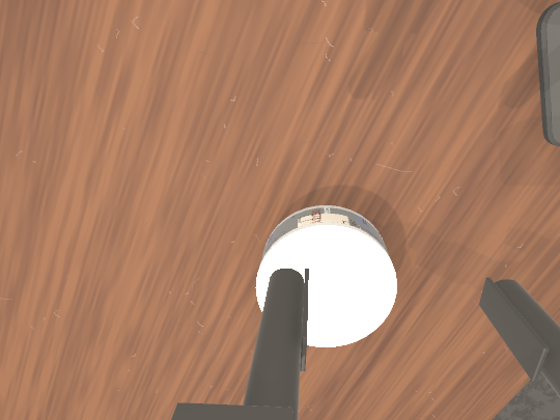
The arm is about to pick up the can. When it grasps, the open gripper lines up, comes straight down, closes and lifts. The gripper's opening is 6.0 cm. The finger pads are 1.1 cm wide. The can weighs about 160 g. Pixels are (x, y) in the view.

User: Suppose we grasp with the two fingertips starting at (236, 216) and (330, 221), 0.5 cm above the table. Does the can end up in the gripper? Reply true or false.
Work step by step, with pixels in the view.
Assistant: Way in: a finger hits the can at (354, 241).
Answer: false
